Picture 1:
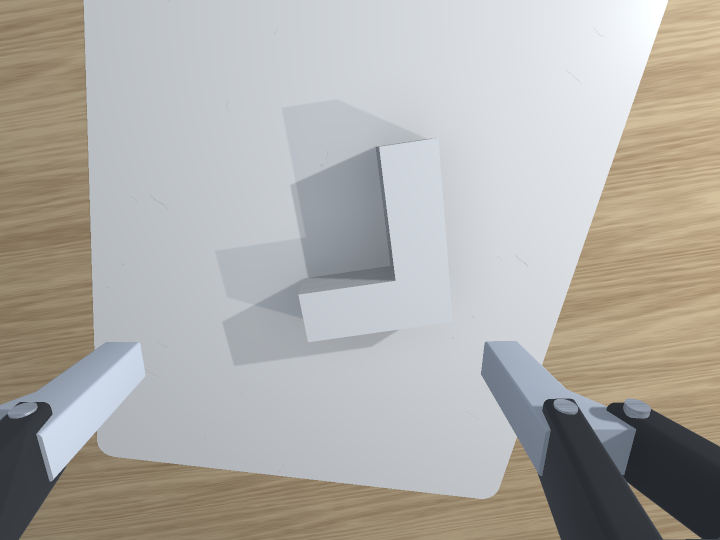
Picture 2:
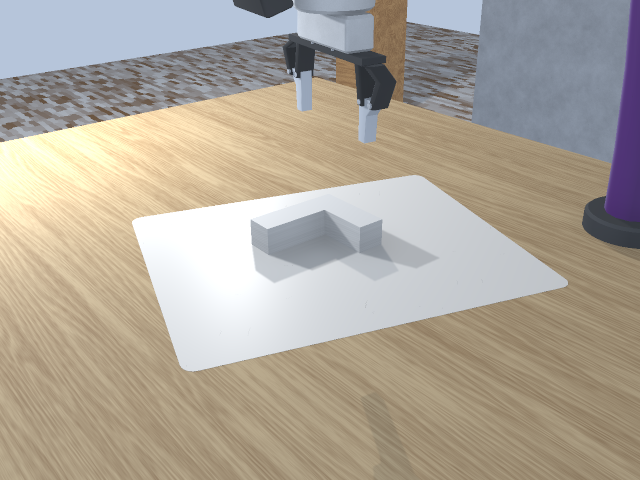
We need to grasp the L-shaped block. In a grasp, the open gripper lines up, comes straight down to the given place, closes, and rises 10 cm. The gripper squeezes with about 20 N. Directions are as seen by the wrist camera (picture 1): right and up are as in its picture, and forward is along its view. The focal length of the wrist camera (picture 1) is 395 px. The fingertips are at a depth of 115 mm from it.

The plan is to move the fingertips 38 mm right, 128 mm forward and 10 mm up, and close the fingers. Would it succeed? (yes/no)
no
